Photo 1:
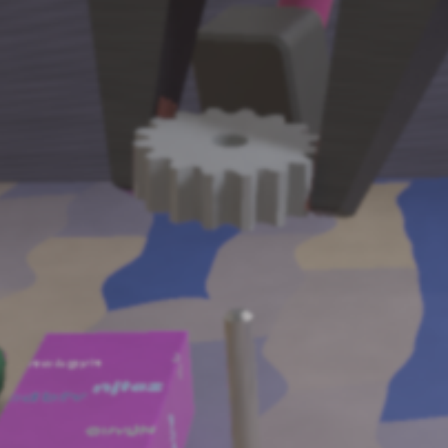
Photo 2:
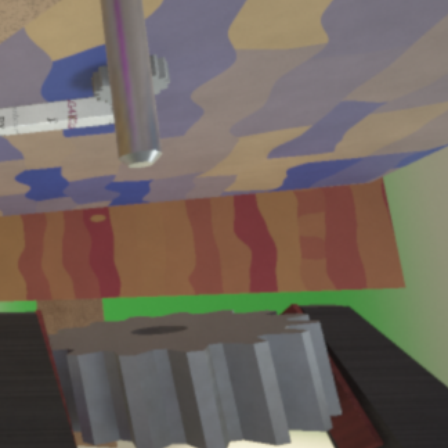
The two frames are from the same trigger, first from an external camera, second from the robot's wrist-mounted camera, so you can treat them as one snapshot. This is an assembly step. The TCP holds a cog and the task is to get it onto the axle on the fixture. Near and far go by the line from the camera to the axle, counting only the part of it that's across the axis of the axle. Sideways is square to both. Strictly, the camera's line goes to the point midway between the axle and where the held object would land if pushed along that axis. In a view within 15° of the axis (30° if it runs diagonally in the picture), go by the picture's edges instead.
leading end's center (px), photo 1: (228, 193)
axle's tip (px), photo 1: (237, 310)
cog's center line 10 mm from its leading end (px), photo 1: (229, 148)
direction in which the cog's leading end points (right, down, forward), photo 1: [-0.07, 0.87, 0.48]
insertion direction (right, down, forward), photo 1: [0.02, 0.92, 0.38]
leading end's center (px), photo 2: (158, 330)
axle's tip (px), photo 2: (140, 164)
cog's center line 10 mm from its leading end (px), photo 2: (172, 396)
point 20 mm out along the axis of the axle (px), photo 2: (156, 290)
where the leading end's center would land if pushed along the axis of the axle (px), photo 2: (138, 166)
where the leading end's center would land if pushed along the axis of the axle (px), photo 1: (235, 311)
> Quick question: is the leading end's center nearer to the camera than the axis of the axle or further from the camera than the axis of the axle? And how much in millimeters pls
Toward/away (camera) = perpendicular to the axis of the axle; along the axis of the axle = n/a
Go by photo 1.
nearer, 0.7 mm
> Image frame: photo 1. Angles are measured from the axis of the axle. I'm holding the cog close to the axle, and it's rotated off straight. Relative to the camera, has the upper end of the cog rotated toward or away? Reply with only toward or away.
toward
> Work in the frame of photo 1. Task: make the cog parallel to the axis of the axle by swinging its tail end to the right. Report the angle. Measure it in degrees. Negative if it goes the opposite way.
-4
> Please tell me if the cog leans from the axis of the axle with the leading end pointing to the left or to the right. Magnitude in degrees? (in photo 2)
left, 4°
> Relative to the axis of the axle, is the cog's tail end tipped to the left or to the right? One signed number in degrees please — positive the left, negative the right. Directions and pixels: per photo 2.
-4
